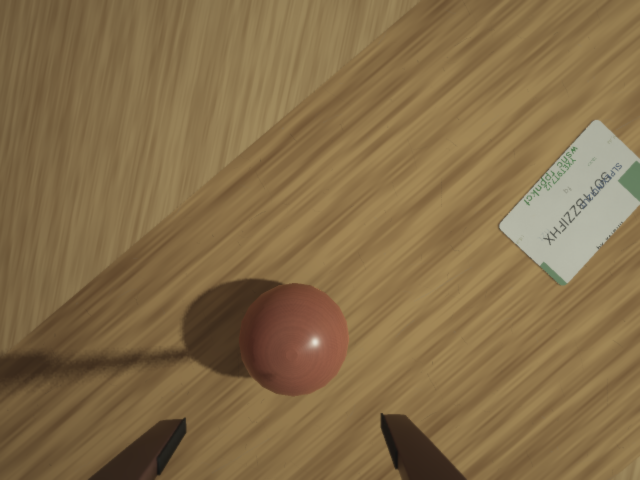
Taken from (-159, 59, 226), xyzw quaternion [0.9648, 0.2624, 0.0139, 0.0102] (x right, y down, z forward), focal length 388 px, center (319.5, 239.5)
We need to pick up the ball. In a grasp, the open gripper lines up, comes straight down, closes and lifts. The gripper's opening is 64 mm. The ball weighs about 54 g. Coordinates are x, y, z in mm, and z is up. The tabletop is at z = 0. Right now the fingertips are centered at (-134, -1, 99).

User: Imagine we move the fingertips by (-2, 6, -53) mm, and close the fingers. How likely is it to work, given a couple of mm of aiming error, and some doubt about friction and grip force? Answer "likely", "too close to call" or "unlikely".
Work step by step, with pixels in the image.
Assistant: Open fingertips: (225, 353) and (363, 350)
Their height above the table: 47 mm
Way in: clear.
The fingers overlap it by 9 mm from their tips.
They meet a corner or a slope.
That's too steep for friction to hold.
Answer: unlikely

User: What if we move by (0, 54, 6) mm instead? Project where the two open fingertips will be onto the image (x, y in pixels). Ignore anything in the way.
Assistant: (267, 285) and (471, 282)

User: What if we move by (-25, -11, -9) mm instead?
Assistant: (115, 404) and (298, 399)
